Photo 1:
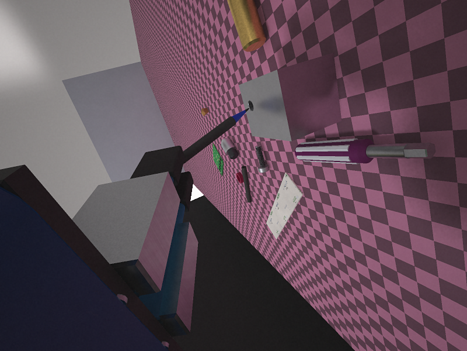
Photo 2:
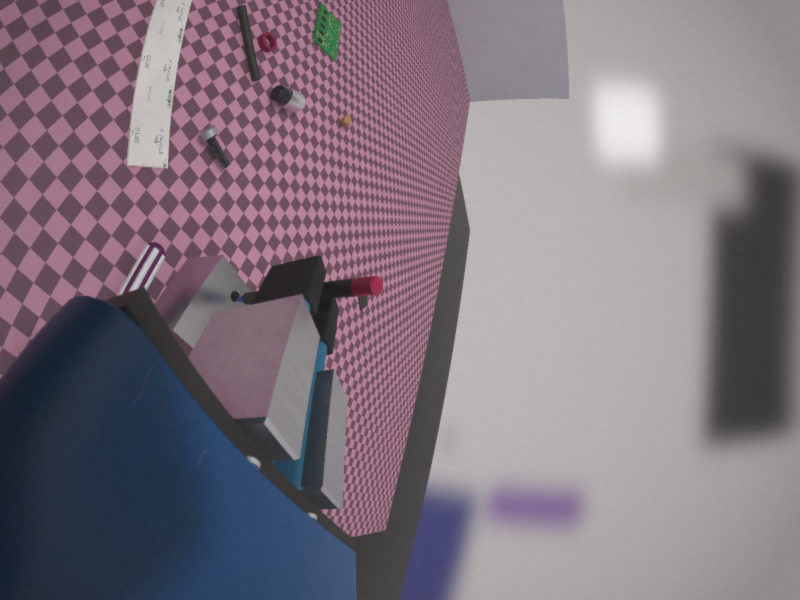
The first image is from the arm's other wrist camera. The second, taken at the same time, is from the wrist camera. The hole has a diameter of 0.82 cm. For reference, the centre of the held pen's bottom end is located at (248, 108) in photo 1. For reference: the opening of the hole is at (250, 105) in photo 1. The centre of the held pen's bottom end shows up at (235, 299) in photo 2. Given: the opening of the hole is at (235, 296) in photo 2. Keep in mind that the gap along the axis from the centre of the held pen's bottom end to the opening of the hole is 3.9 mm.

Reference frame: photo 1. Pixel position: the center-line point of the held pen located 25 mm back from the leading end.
(225, 125)
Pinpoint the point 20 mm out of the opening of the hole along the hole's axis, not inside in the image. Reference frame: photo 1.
(229, 113)
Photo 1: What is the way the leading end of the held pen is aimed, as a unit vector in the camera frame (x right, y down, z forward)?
[0.74, -0.62, 0.27]
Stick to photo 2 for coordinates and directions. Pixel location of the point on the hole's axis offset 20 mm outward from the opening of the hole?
(255, 297)
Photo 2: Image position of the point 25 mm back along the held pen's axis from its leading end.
(253, 297)
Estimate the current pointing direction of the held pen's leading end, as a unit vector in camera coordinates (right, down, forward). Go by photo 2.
[-0.80, 0.05, 0.59]
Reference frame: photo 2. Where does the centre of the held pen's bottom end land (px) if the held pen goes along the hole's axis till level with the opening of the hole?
(232, 299)
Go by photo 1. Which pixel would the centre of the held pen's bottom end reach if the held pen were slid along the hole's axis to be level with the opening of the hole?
(253, 106)
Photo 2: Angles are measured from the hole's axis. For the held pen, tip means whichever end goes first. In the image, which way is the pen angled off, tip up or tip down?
Tip down
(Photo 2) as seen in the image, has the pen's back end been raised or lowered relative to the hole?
it's been raised.
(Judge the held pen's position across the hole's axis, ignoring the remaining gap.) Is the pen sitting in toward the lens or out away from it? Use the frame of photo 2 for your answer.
in
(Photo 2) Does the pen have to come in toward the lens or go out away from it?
out
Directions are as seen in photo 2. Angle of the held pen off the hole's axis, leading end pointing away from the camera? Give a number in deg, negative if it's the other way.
16
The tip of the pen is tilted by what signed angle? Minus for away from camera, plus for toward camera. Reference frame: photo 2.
-16°
